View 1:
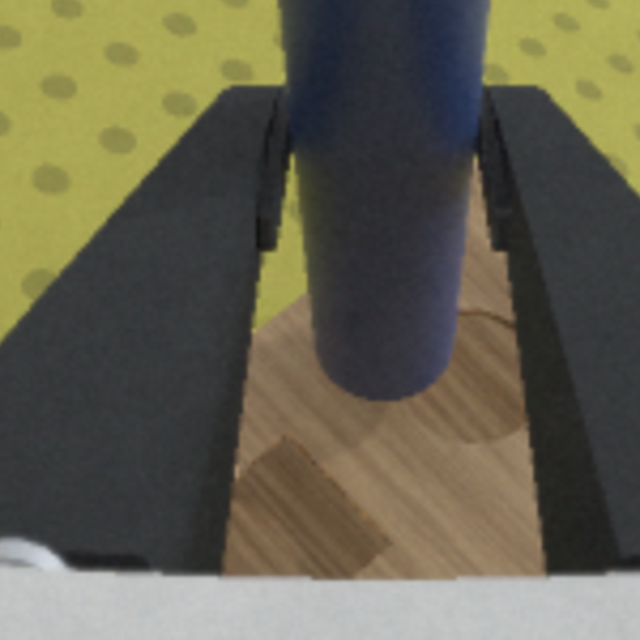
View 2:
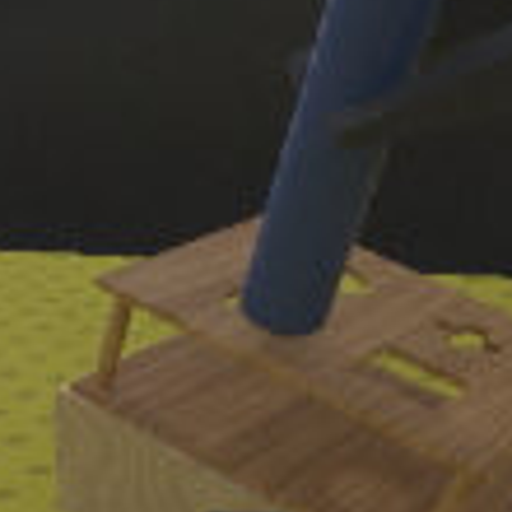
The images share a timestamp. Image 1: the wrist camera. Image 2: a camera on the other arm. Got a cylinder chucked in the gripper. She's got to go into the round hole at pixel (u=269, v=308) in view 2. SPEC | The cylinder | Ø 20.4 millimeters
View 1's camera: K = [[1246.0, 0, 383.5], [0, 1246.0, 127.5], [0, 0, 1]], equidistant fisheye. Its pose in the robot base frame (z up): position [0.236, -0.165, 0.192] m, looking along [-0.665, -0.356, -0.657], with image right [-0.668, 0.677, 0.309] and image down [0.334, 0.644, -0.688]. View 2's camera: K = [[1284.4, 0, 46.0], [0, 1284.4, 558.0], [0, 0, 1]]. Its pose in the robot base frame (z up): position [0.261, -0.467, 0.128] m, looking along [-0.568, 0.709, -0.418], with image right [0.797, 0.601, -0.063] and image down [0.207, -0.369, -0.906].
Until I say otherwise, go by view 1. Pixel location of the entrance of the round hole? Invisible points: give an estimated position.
(471,374)

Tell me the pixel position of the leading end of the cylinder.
(383,343)

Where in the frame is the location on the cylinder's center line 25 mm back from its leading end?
(383,259)

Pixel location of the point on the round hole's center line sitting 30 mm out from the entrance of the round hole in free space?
(505,287)

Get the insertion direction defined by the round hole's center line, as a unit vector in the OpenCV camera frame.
[-0.08, 0.54, 0.84]

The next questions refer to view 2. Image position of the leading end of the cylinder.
(280,317)

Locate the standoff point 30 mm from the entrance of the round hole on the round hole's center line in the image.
(309,187)

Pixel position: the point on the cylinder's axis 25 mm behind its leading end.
(313,216)

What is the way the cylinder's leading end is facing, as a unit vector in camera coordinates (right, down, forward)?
[-0.16, 0.74, 0.65]

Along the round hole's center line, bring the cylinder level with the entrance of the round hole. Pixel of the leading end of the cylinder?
(274,333)

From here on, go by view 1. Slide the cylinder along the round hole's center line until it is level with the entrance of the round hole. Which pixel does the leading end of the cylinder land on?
(381,354)

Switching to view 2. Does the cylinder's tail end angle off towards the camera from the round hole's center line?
yes

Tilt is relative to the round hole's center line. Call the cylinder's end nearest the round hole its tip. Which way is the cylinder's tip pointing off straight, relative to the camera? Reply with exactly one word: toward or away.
away

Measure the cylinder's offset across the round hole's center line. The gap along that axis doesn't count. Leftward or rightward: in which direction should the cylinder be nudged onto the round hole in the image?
Leftward

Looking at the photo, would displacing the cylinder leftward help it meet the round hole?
Yes

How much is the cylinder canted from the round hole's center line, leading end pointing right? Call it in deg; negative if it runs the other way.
0

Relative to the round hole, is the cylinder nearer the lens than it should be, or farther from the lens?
Nearer

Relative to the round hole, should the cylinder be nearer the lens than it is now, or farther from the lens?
Farther

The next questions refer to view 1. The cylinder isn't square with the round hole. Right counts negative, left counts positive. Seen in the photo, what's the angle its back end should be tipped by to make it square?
-5°
